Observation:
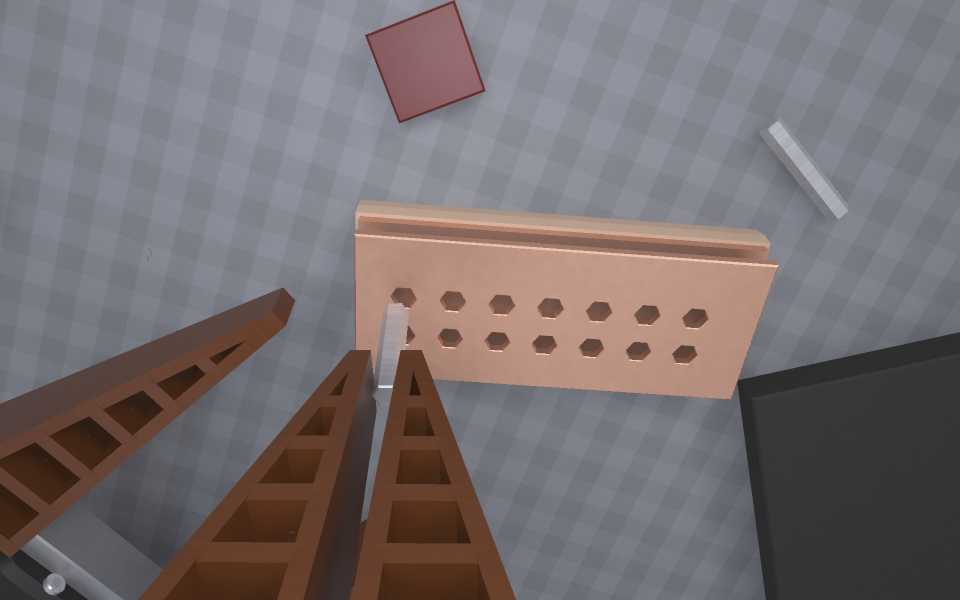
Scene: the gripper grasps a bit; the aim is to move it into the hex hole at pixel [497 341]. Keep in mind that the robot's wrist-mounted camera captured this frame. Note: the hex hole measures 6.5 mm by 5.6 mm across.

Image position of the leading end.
(396, 311)

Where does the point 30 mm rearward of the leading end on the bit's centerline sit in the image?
(386, 393)

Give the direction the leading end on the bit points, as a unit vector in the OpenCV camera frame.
[-0.02, -0.53, 0.85]

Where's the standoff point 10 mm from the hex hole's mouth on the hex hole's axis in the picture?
(498, 366)

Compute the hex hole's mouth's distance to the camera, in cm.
18.5 cm

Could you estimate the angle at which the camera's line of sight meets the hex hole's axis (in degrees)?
36 deg

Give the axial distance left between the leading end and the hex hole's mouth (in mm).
7.5 mm

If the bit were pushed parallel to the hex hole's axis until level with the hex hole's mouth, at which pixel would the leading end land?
(399, 294)

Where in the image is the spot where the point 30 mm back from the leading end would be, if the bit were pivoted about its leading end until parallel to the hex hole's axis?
(381, 394)

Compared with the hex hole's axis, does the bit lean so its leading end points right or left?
left

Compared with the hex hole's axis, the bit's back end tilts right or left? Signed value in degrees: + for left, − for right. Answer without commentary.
-2

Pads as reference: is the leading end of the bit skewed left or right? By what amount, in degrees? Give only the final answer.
left, 2 deg

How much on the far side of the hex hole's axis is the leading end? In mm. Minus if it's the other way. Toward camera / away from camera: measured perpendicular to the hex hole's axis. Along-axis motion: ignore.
-12.4
